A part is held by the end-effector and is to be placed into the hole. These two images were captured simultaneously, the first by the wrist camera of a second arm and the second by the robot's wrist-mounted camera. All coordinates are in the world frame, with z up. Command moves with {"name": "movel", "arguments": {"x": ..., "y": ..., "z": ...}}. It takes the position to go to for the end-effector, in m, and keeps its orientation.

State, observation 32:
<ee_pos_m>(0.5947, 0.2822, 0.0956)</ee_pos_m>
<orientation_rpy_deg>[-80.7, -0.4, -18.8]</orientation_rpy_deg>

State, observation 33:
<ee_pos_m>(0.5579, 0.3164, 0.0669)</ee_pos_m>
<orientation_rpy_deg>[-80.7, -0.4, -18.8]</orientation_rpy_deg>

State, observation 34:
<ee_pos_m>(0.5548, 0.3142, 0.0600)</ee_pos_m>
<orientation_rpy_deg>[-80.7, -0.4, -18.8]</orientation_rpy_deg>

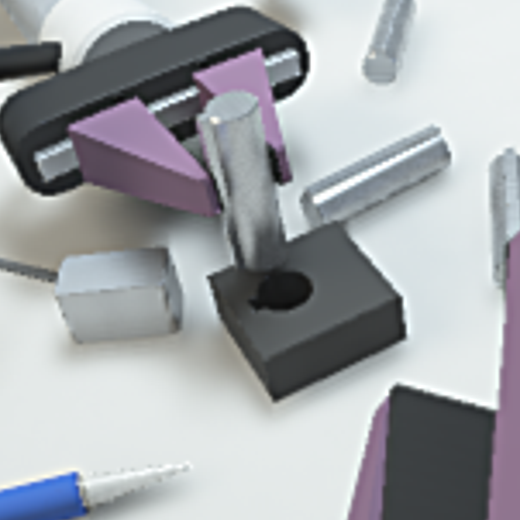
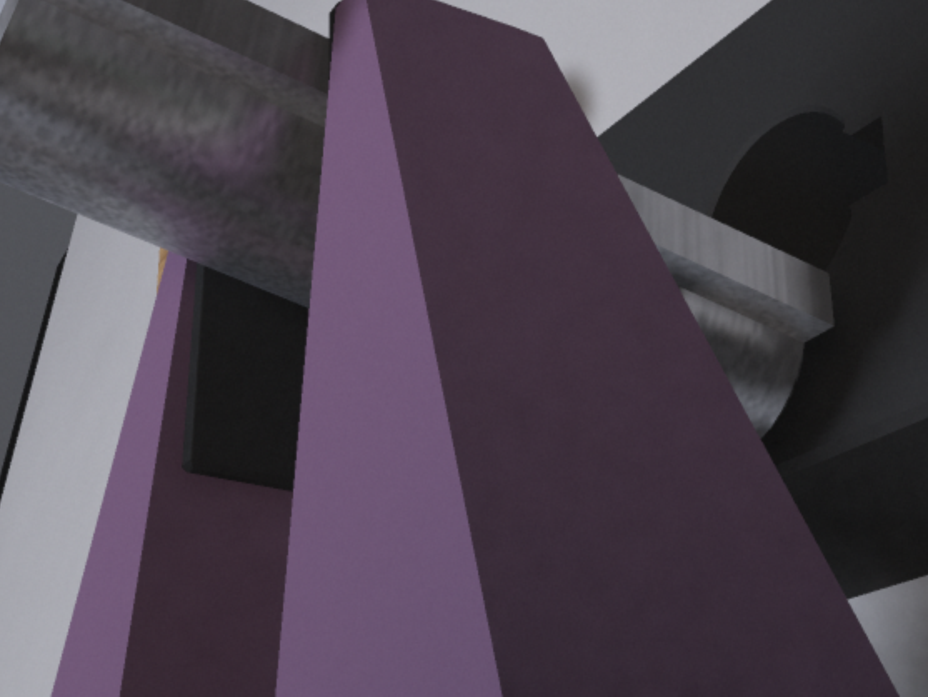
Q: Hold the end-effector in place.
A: {"name": "movel", "arguments": {"x": 0.5548, "y": 0.3142, "z": 0.0600}}
